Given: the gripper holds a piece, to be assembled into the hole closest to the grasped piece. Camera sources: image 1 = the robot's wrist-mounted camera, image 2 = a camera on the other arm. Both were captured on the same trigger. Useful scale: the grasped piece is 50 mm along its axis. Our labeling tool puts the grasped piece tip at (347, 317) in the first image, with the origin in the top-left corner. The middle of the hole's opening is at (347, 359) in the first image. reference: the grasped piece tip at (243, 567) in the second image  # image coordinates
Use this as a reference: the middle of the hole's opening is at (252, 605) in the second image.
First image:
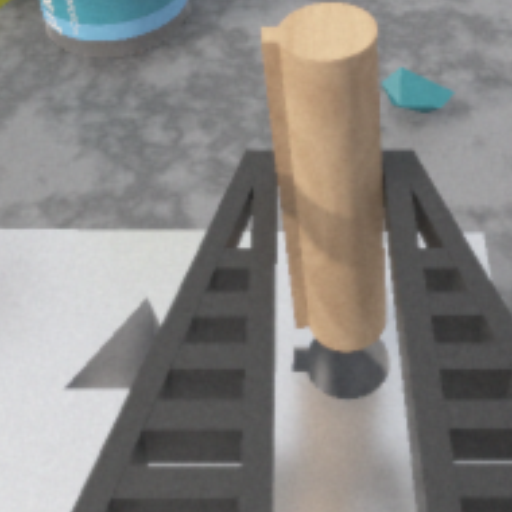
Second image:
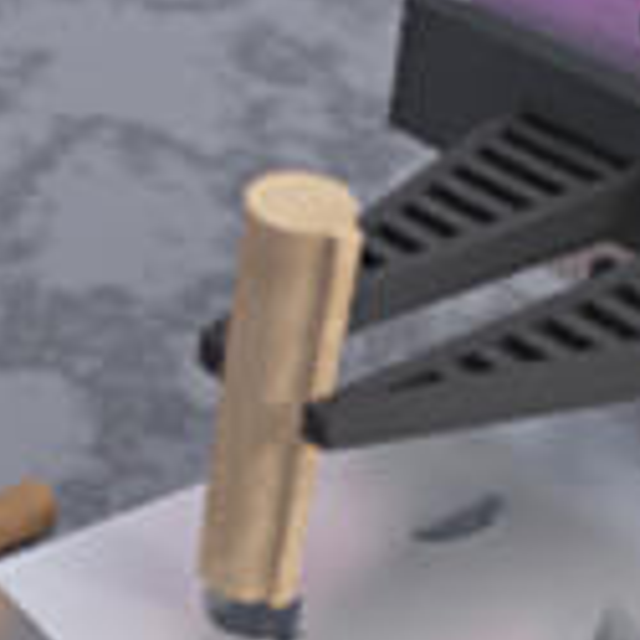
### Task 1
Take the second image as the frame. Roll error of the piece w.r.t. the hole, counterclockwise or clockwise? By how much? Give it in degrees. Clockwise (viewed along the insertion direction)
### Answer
3° counterclockwise
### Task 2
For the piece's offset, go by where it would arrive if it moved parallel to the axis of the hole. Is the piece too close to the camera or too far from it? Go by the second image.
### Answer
Too close
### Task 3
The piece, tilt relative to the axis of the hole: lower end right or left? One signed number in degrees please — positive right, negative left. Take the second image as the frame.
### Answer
-1
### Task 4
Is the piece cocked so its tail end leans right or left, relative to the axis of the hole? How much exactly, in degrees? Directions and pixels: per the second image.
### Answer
1° right
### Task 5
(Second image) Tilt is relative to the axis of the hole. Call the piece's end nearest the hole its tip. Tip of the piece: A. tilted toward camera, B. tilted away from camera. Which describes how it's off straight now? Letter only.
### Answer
B
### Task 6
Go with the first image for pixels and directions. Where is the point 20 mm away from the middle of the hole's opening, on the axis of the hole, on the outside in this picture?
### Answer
(347, 267)
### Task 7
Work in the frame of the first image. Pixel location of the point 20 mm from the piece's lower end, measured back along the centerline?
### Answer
(340, 218)
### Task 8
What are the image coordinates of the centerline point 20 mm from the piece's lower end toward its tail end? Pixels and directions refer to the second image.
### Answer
(264, 434)
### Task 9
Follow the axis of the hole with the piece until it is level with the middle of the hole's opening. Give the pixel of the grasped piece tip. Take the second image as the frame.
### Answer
(237, 611)
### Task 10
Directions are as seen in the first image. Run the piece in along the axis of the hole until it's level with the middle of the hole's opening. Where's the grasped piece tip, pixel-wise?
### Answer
(347, 346)
